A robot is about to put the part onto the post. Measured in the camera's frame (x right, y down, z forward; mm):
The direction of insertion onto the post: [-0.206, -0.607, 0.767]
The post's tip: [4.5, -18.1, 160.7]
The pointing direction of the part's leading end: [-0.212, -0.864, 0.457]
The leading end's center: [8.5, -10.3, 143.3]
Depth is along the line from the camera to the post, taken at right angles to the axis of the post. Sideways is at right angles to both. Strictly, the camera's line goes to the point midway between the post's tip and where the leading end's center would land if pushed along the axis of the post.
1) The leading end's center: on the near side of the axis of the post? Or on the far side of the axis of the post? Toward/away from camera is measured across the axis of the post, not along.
Near side
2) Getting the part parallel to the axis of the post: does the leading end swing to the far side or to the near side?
Far side
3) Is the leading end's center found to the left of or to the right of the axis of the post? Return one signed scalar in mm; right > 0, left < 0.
2
